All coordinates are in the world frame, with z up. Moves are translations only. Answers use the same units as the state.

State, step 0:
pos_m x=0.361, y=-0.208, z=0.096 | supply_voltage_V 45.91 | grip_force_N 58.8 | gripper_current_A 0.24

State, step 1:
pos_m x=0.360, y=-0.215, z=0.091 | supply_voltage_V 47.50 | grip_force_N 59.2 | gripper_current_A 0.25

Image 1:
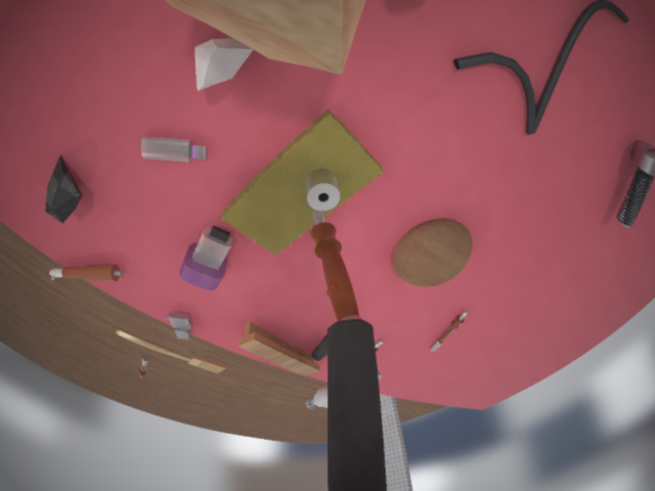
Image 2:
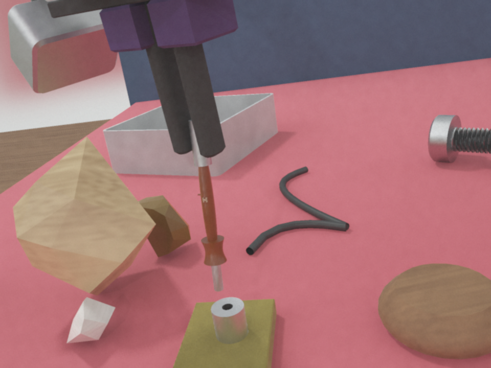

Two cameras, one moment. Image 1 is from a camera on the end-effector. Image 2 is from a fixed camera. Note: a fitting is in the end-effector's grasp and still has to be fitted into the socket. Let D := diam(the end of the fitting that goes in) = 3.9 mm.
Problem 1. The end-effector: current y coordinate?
-0.215 m
